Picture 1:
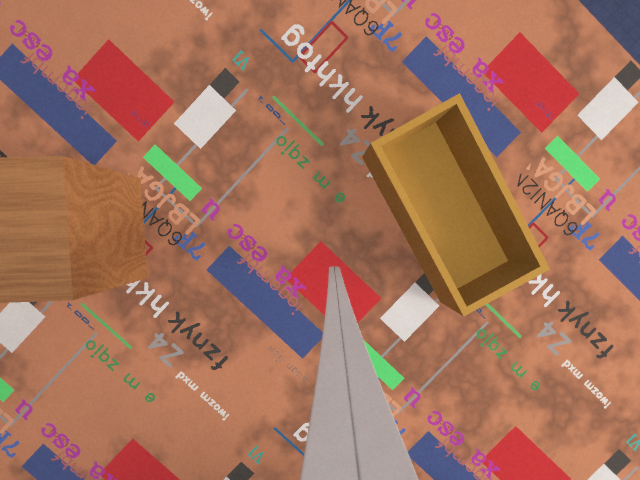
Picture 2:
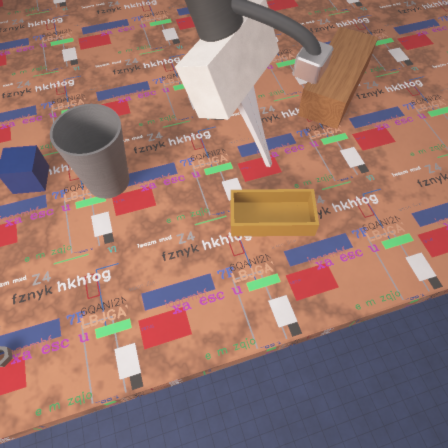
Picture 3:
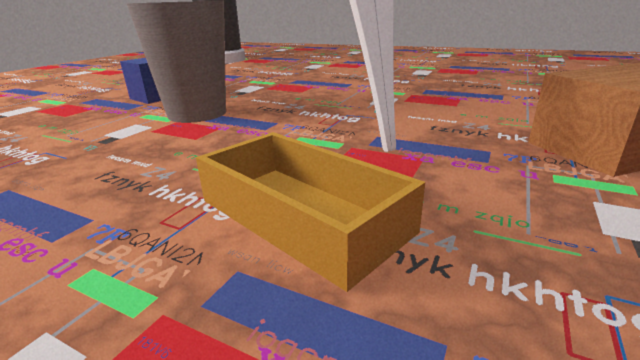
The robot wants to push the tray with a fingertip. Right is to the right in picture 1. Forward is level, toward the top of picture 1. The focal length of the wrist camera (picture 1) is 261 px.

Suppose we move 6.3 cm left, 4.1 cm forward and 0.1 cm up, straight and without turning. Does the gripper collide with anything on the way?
No

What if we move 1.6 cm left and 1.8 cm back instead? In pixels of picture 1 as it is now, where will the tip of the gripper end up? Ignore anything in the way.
[306, 300]

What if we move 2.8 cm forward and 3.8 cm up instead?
[339, 222]
